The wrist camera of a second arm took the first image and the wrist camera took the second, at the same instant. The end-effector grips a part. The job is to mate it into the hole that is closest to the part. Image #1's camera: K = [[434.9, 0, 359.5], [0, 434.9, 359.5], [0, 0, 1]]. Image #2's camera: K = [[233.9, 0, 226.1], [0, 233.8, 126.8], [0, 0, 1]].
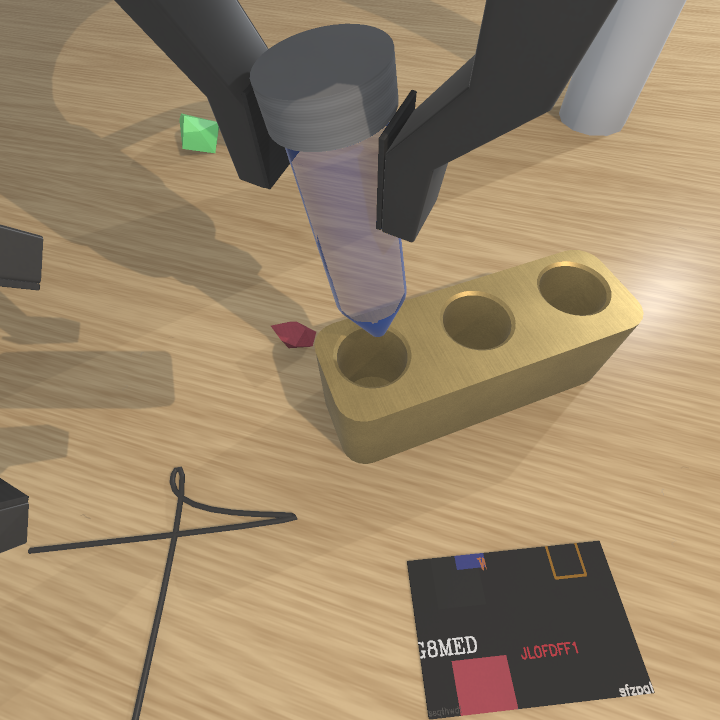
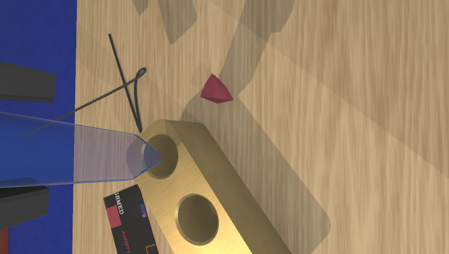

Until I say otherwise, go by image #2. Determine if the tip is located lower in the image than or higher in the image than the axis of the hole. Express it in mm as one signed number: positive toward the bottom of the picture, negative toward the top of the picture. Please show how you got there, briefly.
Tip at (158, 158), hole at (158, 155)
Gap along the axis ≈ 8.6 mm
Pushed straight in, it lands at (166, 157)
Its miss has a component of 2.4 px toward the bottom of the picture
Scale that way ≈ 1.41 px/mm
Offset = 2.4 / 1.41 = 1.7 mm
Final answer: 1.7

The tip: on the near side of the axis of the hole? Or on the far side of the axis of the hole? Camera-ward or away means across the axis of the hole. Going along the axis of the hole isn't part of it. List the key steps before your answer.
Image #2: tip at (158, 158), hole at (158, 155)
Image #1: tip at (378, 330), hole at (372, 353)
Let g be the gap along the axis, d the offset away from image #2's camera, and s the offset downward in image #2
s ≈ 1.7 mm
In image #2 it looks 0.5 mm out along the axis: 0.64 g + 0.76 d - 0.01 s = 0.5
In image #1 it looks 9.9 mm out along the axis: 0.54 g - 0.83 d - 0.11 s = 9.9
Solving: g = 8.6 mm, d = -6.6 mm
Final answer: near side

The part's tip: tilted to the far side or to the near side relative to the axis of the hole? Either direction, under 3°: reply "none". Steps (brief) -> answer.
Tip at (158, 158)
50 mm back along its center line: (85, 154)
If it were straight, that would be at (87, 168)
The difference has a component of 1.9 px to the far side
At about 1.41 px/mm, that's 1.9 / 1.41 = 1.3 mm
Its back end leans asin(1.3 / 50) = 1° that way, so its tip points to the near side
Final answer: none

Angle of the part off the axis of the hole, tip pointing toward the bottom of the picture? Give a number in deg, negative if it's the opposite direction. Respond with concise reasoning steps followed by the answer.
Tip at (158, 158)
50 mm back along its center line: (85, 154)
If it were straight, that would be at (87, 168)
The difference has a component of 14.0 px toward the top of the picture
At about 2.09 px/mm, that's 14.0 / 2.09 = 6.7 mm
Its back end leans asin(6.7 / 50) = 8° that way, so its tip points toward the bottom of the picture
Final answer: 8

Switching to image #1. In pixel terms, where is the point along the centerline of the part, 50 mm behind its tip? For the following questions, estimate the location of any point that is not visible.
(359, 241)

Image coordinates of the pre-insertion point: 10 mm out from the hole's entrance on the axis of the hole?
(372, 340)

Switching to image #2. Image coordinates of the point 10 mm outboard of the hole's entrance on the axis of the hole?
(148, 157)

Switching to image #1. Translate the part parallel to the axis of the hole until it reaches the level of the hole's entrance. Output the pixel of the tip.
(377, 342)
